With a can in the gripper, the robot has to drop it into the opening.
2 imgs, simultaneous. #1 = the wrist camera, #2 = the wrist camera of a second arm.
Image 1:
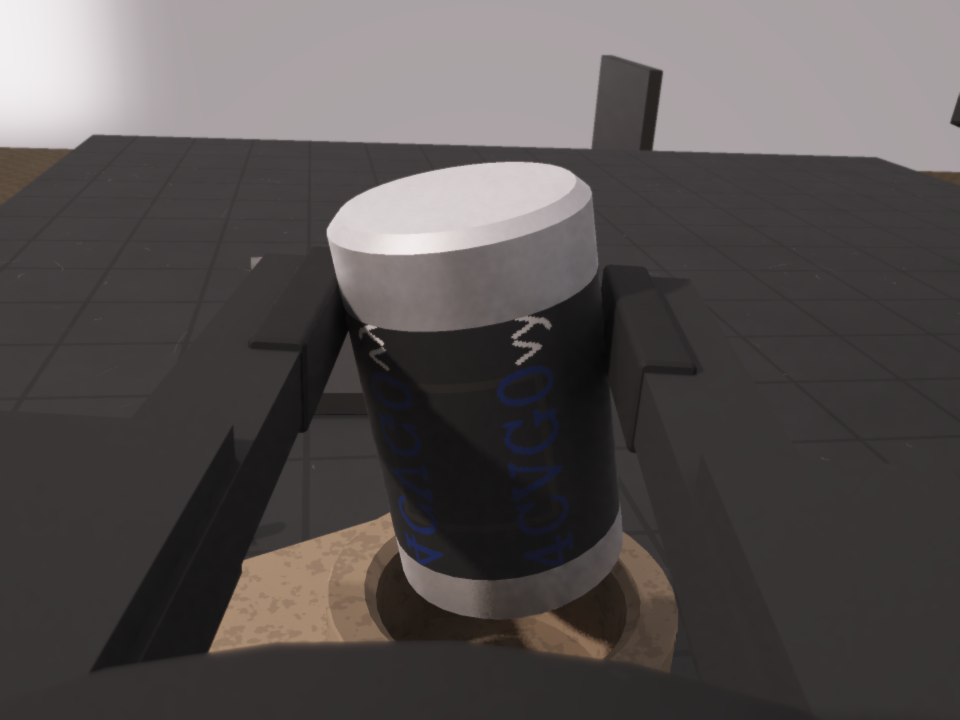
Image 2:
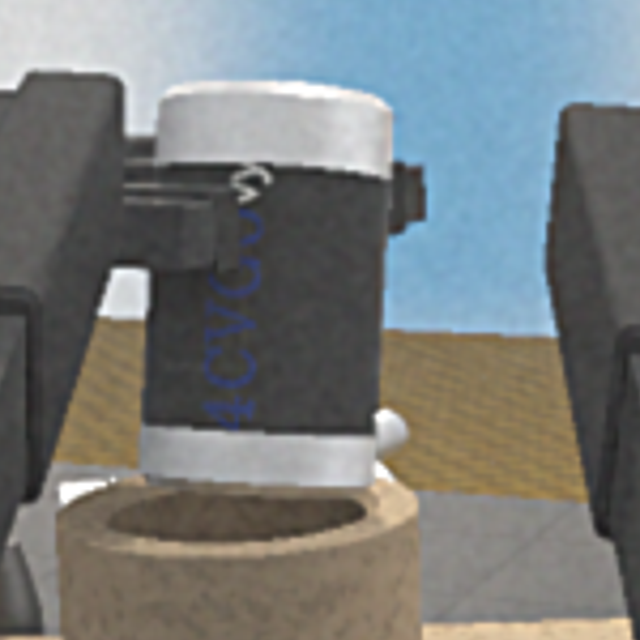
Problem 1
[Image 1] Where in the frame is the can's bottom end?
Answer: (512, 549)
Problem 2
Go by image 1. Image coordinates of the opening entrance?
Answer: (502, 584)
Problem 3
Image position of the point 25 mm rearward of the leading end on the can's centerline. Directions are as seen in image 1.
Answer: (493, 428)
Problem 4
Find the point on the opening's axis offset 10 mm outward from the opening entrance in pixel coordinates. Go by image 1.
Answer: (506, 536)
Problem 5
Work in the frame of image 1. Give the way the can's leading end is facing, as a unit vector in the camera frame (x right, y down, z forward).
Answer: [0.14, 0.89, 0.43]
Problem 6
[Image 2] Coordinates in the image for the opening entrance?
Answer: (237, 505)
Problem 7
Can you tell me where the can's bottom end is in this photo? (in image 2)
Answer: (255, 489)
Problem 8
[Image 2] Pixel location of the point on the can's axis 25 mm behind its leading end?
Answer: (263, 336)
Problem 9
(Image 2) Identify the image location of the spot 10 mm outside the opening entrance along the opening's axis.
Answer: (235, 446)
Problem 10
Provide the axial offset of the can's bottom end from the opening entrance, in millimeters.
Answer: 3.7
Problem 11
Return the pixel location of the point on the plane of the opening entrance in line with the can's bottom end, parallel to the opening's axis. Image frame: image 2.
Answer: (256, 511)
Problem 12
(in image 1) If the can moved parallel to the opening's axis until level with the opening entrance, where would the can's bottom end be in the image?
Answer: (511, 567)
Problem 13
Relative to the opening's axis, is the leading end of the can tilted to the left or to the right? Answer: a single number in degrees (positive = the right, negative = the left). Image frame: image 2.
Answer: -5
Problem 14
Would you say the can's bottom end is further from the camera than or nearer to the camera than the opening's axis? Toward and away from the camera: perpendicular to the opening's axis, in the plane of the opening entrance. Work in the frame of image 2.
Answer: Nearer
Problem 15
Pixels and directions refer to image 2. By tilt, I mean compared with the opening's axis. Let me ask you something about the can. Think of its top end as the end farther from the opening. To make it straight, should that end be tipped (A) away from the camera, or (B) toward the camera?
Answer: B
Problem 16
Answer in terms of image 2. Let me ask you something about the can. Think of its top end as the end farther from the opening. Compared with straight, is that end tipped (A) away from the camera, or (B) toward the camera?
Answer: A
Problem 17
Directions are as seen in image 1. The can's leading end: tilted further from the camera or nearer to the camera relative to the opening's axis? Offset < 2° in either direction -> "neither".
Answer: Further
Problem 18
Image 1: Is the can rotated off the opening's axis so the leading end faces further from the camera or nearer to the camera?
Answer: Further
